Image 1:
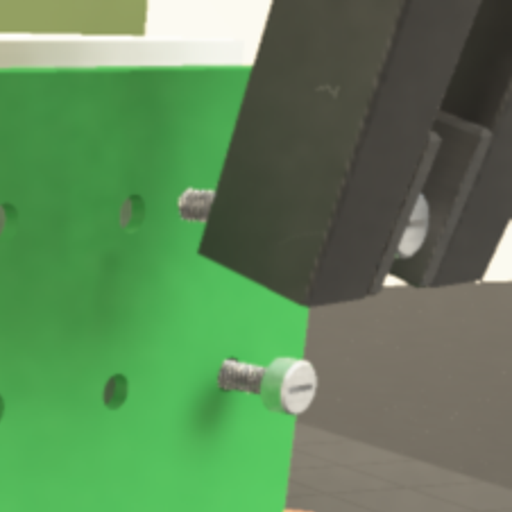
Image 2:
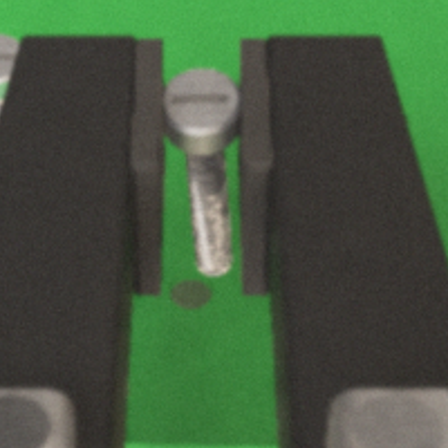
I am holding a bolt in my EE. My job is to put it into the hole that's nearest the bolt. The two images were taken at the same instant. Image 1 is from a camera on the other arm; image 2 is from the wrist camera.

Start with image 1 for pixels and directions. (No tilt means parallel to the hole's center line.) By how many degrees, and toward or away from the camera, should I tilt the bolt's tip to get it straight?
3 degrees, away from the camera.
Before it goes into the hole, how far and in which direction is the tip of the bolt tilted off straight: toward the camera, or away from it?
3° toward the camera
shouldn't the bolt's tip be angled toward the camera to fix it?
no
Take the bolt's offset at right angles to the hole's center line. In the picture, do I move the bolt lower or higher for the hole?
Move it lower in the picture.
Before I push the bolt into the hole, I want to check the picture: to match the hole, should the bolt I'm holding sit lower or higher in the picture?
lower
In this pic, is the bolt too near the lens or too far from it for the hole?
Too near
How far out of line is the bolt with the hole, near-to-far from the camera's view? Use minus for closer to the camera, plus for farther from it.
-2.1 mm
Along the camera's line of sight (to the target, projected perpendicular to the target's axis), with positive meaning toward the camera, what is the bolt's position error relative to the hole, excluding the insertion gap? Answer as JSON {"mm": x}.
{"mm": 2.1}
